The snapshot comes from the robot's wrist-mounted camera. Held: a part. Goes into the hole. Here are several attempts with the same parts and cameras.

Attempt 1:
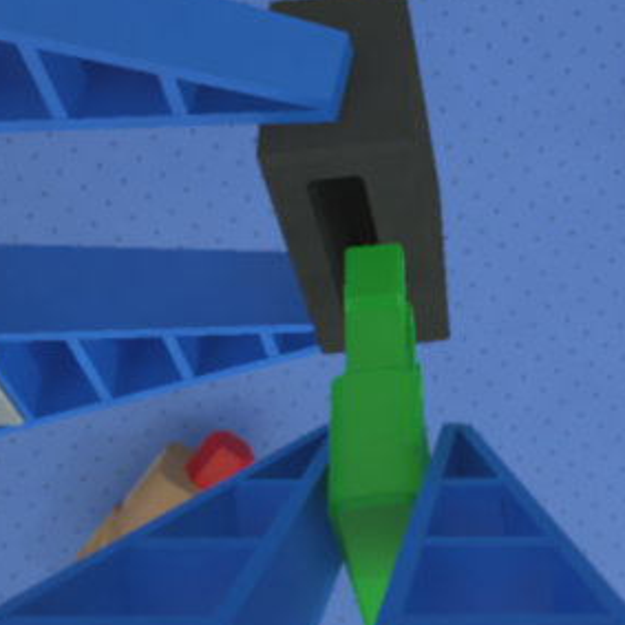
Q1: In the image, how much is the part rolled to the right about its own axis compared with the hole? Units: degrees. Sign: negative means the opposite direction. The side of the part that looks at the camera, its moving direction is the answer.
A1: 2
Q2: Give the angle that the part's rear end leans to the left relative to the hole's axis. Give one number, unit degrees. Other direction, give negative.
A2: 0
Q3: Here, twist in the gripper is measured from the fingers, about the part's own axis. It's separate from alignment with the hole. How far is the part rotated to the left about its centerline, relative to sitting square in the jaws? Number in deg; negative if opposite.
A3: 0
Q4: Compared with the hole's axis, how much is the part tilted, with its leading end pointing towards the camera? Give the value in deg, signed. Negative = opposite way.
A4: 0
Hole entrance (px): [355, 261]
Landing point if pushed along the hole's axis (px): [385, 277]

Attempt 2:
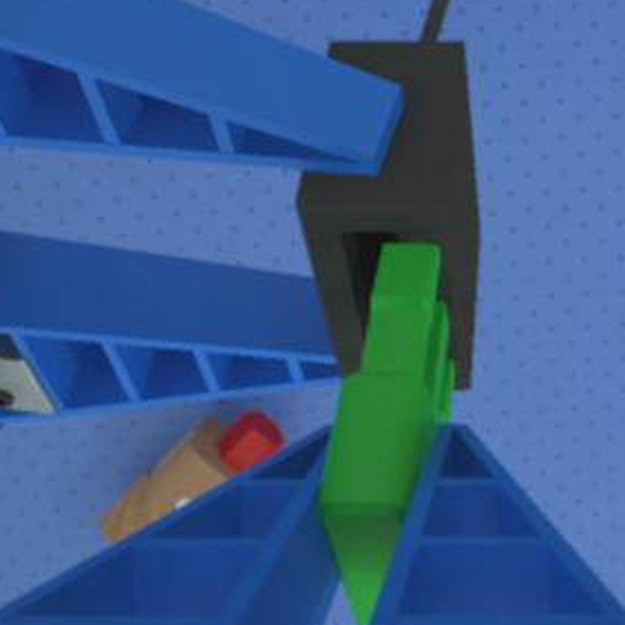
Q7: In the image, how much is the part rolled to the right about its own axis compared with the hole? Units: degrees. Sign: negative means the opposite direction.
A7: 0
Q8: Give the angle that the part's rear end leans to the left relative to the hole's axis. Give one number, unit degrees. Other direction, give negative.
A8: 2
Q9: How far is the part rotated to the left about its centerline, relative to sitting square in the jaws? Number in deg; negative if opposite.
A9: 0
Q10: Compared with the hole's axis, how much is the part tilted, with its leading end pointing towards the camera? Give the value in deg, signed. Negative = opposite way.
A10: 1
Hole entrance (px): [383, 309]
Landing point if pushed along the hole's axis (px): [422, 298]
